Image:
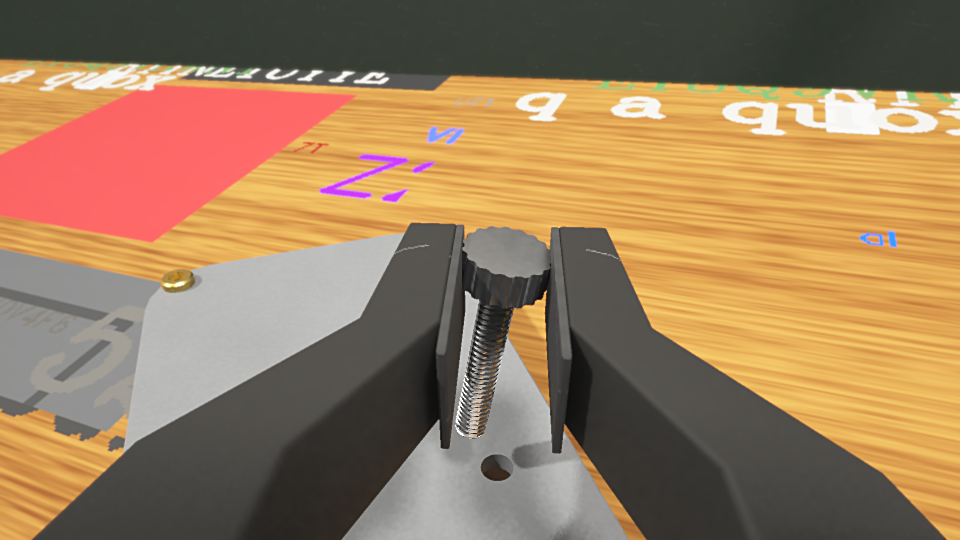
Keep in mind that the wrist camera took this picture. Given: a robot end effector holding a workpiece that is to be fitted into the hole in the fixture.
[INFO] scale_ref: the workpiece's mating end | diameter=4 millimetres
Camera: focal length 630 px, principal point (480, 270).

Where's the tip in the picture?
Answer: (470, 427)
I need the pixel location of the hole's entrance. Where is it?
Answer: (497, 467)
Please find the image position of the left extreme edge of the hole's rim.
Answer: (480, 467)
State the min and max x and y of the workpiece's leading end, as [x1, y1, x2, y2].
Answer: [455, 416, 485, 439]
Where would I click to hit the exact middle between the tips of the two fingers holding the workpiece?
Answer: (506, 270)
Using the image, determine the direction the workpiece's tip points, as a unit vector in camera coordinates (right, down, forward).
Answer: [-0.15, 0.82, 0.56]
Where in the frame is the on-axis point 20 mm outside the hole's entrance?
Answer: (500, 354)
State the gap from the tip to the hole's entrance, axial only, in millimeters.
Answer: 8 mm
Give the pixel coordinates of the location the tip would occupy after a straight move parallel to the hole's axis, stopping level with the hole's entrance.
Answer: (470, 469)
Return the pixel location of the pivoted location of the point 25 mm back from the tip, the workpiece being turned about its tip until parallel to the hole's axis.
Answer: (468, 261)
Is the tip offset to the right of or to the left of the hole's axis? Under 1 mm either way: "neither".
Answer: left
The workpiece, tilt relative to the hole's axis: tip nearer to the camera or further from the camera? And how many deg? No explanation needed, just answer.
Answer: 0 deg
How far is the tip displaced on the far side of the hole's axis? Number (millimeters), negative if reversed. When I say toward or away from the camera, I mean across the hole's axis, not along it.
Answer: 0
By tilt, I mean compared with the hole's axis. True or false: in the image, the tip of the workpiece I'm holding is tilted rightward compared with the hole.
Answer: False
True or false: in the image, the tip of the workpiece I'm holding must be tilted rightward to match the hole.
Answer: True
